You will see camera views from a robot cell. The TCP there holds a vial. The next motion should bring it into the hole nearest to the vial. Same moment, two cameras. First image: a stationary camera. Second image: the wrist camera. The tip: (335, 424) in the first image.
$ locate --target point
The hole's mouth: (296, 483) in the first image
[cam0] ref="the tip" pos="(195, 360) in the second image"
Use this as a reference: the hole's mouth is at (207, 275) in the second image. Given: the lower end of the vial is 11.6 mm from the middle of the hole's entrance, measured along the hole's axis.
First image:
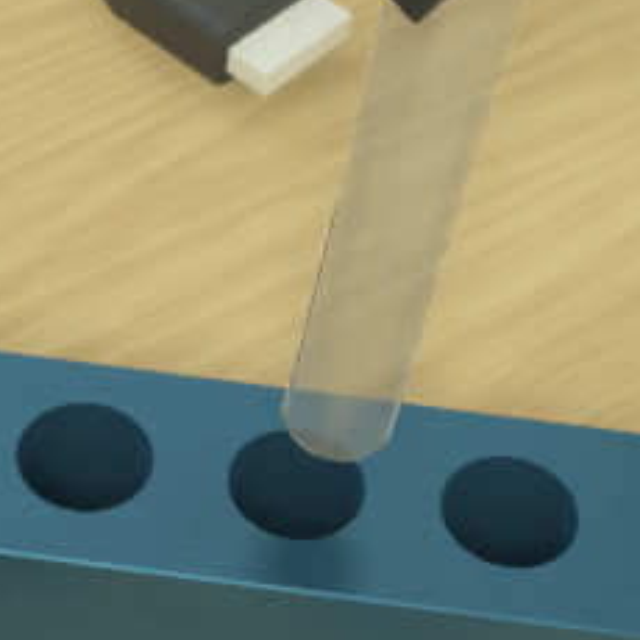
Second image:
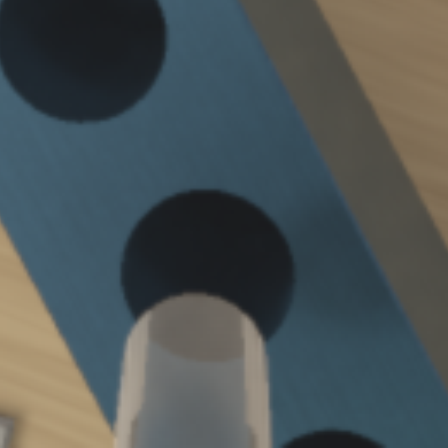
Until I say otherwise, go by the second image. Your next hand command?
Swing the vial's back end 6° left, pivoting on its tip. Shift the vial 2.5 mm towards the camera. Then push it straight in.

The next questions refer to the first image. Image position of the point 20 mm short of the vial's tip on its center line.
(377, 273)

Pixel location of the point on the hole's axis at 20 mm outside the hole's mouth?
(321, 357)

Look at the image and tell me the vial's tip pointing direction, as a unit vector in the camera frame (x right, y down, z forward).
[-0.11, 0.63, 0.77]

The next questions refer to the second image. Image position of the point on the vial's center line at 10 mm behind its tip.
(193, 412)

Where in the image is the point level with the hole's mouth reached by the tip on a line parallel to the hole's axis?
(211, 308)

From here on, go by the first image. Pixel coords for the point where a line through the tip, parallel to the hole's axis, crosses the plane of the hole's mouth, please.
(320, 494)

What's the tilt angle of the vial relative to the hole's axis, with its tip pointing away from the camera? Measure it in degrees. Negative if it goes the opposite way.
-6

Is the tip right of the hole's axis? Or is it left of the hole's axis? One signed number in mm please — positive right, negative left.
2.6

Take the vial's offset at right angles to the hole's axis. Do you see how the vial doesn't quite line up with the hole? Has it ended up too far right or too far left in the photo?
It's ended up too far right.
